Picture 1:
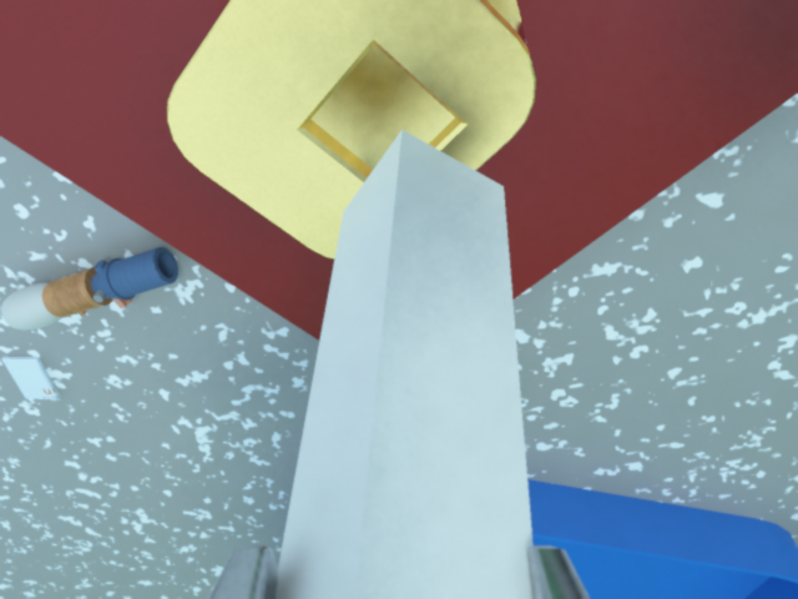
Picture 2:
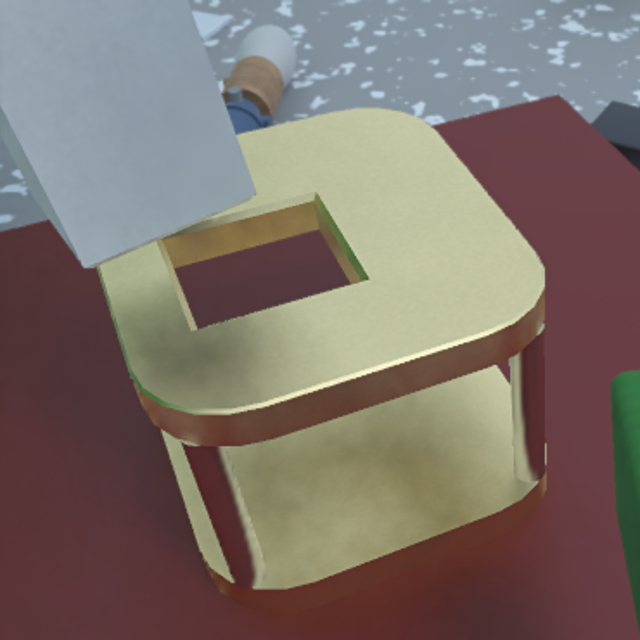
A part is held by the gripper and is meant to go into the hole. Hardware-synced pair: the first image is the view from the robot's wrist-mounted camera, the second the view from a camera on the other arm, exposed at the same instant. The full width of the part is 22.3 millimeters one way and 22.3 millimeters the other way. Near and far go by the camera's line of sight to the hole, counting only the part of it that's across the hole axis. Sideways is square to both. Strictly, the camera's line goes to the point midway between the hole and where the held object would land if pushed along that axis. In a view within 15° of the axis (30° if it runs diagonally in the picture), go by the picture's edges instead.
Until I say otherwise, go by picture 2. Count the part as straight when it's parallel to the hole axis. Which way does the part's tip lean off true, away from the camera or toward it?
Toward
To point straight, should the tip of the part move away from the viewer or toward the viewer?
away
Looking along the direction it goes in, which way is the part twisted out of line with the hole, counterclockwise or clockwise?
It's twisted 10° counterclockwise out of line.
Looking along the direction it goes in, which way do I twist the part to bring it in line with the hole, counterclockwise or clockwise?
Twist it 10° clockwise.
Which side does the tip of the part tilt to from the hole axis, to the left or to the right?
right
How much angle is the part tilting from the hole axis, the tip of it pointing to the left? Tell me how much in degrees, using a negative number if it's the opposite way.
-5
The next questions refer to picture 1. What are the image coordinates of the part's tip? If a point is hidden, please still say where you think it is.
x=421, y=196
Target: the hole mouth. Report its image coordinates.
x=381, y=127
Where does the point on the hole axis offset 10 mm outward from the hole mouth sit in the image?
x=376, y=150
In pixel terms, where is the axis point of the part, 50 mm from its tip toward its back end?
x=408, y=418
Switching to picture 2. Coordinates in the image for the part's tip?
x=146, y=202
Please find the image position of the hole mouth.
x=258, y=255
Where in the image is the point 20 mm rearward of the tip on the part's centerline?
x=79, y=52
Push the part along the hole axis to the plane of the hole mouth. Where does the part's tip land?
x=171, y=277
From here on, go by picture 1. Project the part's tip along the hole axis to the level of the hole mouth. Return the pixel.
x=423, y=166
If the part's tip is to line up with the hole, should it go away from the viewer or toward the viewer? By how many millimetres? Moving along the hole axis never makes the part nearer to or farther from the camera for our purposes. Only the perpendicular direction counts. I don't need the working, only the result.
toward, 7.2 mm
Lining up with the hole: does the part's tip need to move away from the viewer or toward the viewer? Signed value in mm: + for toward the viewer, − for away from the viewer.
7.2
